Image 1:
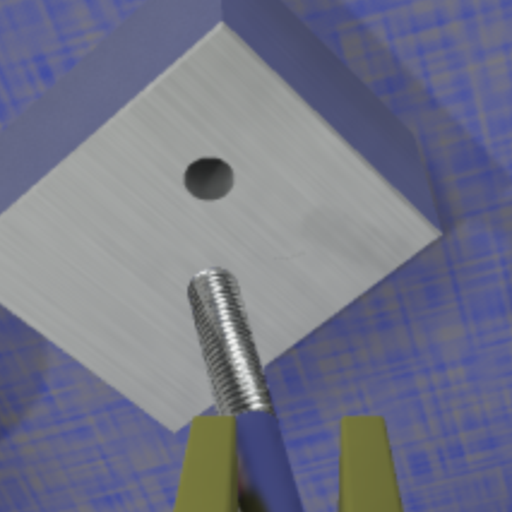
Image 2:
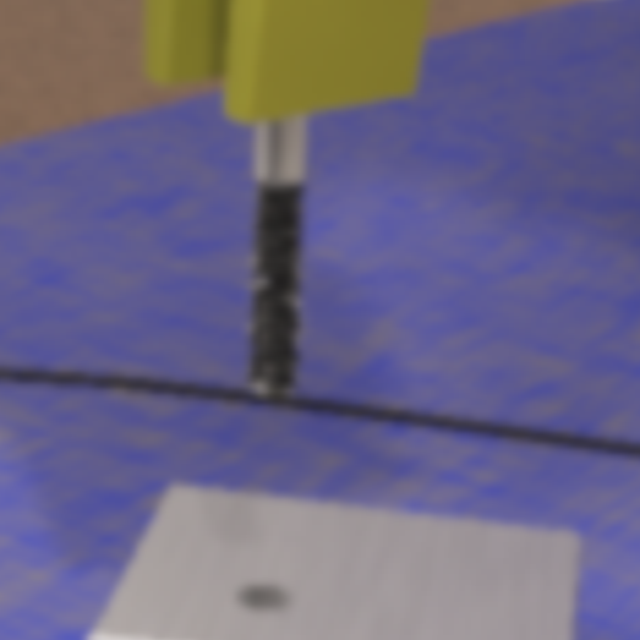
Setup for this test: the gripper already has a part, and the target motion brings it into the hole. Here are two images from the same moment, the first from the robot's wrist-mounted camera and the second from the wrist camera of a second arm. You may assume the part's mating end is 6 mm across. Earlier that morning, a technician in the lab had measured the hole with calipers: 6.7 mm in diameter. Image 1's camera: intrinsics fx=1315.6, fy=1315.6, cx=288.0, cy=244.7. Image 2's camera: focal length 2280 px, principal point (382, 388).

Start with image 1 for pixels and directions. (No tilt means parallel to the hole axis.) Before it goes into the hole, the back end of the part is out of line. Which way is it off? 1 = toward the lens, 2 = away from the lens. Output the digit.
2
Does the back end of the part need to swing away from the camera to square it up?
No
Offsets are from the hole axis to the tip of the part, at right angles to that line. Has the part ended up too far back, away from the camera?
No
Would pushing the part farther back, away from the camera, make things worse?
No
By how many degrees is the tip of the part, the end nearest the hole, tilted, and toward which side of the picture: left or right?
9° to the left
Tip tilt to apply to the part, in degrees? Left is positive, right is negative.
-9°
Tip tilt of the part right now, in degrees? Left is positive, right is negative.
+9°
